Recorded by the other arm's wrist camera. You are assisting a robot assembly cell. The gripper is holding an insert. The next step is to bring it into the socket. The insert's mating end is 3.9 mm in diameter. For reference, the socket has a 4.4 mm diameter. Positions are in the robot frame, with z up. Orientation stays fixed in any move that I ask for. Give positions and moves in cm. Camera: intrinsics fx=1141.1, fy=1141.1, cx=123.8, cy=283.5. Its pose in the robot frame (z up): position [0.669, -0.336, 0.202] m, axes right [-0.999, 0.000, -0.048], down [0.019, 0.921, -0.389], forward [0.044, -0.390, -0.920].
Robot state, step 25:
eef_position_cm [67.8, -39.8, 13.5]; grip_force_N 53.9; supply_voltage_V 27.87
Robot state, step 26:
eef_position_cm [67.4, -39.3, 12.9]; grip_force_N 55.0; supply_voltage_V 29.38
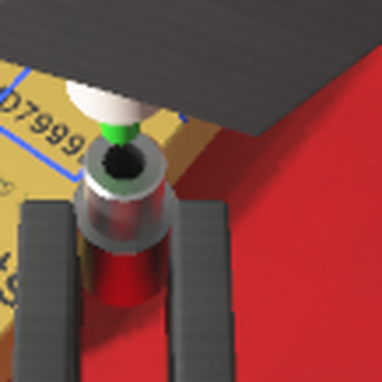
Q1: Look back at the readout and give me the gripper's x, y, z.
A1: [67.4, -39.3, 12.9]
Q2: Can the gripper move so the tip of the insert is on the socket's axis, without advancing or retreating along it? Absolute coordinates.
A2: [67.4, -39.2, 12.9]
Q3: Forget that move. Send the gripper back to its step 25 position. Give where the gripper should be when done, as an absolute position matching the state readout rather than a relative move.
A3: [67.8, -39.8, 13.5]
